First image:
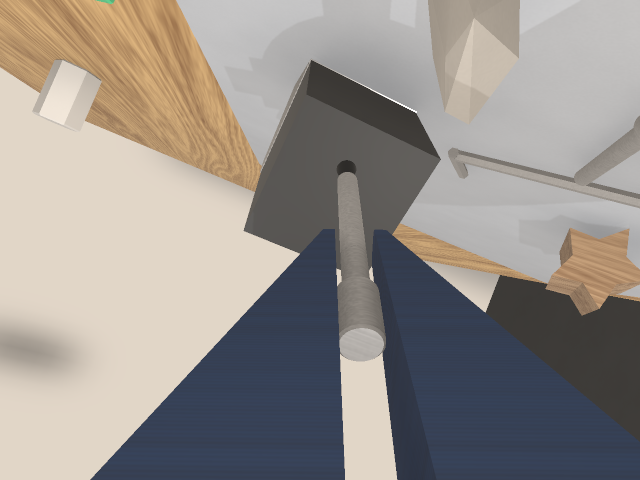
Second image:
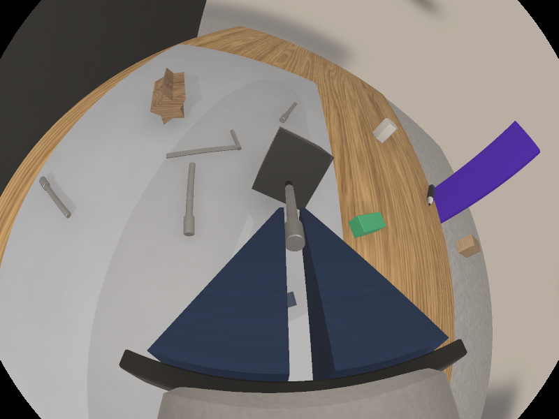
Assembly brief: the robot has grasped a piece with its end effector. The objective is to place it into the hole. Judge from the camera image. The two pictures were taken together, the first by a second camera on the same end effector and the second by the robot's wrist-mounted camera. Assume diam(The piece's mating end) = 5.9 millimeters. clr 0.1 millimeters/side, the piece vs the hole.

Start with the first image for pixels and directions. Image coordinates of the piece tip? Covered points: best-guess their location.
(347, 180)

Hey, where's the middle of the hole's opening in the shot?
(346, 169)

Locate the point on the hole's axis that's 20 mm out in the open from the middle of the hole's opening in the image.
(348, 198)

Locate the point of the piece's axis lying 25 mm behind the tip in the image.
(350, 222)

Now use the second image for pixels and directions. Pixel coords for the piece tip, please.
(289, 188)

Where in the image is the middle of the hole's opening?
(288, 184)

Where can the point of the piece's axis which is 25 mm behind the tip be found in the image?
(290, 202)

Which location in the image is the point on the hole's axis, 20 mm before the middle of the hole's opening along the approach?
(289, 194)

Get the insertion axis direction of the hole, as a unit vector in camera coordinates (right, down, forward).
[0.01, -0.44, 0.90]

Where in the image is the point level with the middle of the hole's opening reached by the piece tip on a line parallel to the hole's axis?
(288, 184)

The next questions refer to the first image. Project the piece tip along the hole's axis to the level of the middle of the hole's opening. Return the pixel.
(346, 169)

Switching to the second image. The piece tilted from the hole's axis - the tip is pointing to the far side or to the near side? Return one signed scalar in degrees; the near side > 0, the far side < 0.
0

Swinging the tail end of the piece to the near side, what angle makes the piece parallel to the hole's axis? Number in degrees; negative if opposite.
0

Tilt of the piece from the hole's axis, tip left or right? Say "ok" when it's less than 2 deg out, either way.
ok

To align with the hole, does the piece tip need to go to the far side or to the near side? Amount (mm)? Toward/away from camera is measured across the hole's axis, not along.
0 mm

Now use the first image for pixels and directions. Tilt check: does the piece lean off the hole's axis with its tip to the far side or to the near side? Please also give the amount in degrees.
0 deg
